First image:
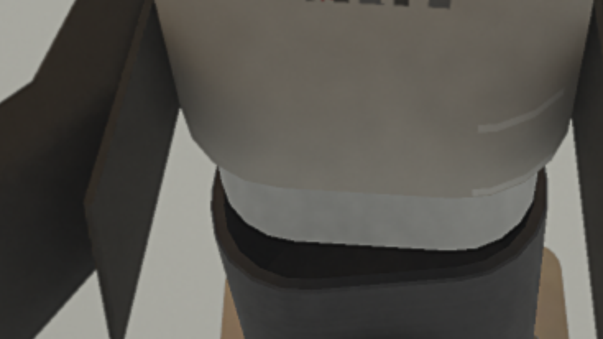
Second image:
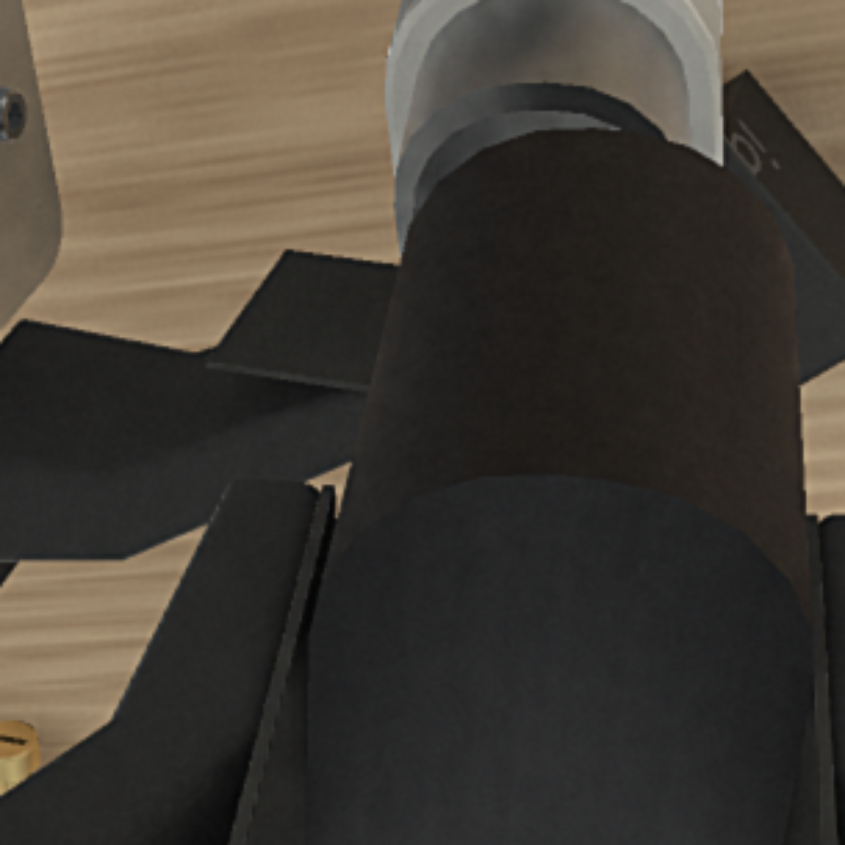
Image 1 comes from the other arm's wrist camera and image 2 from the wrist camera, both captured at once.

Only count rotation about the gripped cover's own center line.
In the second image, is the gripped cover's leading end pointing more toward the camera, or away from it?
away

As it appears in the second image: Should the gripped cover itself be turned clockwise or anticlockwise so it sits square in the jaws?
anticlockwise
